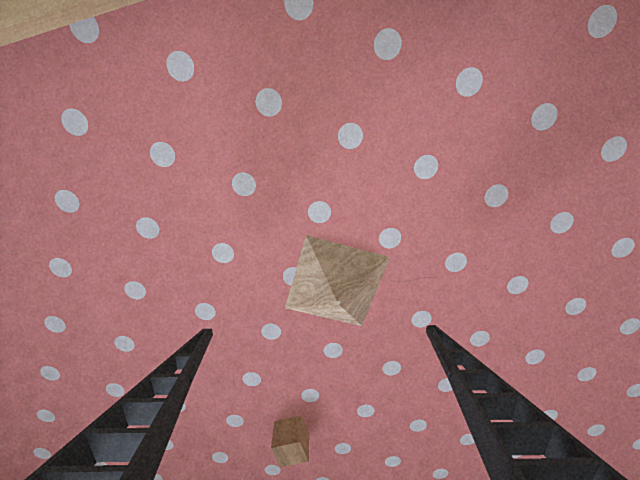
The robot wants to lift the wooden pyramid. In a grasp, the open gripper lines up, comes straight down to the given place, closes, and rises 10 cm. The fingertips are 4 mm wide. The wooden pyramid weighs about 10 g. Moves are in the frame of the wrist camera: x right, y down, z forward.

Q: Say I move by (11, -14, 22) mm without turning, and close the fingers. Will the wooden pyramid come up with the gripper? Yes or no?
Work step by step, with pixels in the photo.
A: Open fingertips: (245, 295) and (432, 292)
Their height above the table: 10 mm
Way in: clear.
The fingers overlap it by 10 mm from their tips.
They meet a corner or a slope.
That's too steep for friction to hold.
Answer: No

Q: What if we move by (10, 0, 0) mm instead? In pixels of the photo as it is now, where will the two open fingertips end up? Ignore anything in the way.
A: (232, 331) and (445, 328)

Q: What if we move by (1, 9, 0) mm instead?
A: (215, 349) and (428, 346)

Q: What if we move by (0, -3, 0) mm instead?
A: (212, 325) and (425, 322)

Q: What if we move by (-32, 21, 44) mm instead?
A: (183, 346) and (351, 343)

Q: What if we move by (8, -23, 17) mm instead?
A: (237, 281) and (430, 278)

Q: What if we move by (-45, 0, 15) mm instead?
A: (137, 323) and (333, 321)
